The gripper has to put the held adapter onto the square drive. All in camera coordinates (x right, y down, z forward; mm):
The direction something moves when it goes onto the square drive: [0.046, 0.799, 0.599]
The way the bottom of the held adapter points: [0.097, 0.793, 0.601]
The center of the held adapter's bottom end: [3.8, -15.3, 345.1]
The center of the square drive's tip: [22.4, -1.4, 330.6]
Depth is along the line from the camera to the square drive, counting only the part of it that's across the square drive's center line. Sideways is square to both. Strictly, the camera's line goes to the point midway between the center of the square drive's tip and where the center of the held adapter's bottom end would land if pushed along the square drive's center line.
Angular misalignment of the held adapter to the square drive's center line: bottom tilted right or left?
right
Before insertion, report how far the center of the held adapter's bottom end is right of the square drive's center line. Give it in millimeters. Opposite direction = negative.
-18.8
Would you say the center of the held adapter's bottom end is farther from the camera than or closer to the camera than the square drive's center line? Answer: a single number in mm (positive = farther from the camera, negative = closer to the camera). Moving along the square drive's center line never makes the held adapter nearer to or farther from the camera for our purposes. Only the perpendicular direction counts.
19.7
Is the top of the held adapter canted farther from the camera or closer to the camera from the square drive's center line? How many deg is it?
closer, 0.4°
